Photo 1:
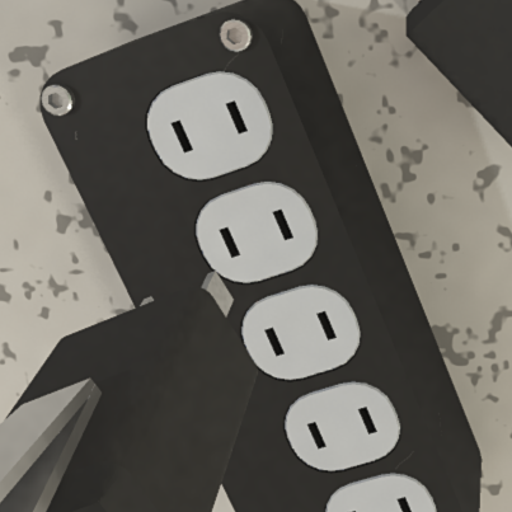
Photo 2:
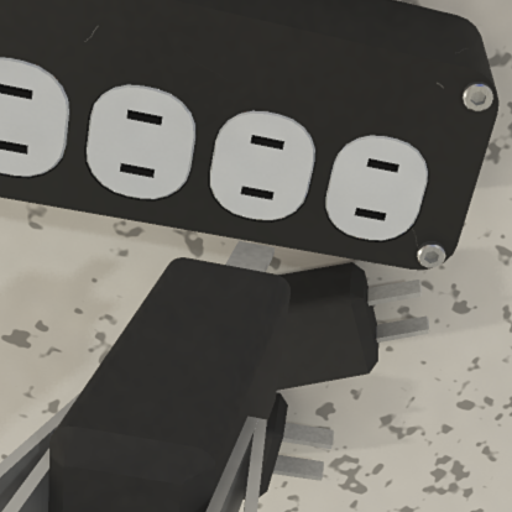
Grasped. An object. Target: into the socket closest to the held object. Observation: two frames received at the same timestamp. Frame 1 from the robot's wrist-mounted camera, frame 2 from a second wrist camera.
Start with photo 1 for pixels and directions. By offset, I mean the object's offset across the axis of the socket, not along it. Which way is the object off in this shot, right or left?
It's off to the left.

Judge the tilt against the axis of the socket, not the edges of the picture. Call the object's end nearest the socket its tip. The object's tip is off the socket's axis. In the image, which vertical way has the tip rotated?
Up

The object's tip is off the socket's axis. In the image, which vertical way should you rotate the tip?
Down

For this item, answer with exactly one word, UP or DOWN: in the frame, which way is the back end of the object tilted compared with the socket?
DOWN

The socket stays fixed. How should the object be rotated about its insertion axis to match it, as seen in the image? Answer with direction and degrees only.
clockwise 3.9 degrees

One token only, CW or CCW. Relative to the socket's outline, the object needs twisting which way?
CW

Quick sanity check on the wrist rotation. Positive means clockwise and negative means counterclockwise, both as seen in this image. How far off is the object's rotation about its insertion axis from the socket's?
-3.9°

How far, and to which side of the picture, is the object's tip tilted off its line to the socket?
2.6° to the left

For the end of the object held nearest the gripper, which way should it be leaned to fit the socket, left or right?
left

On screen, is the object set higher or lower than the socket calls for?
higher

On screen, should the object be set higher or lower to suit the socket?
lower
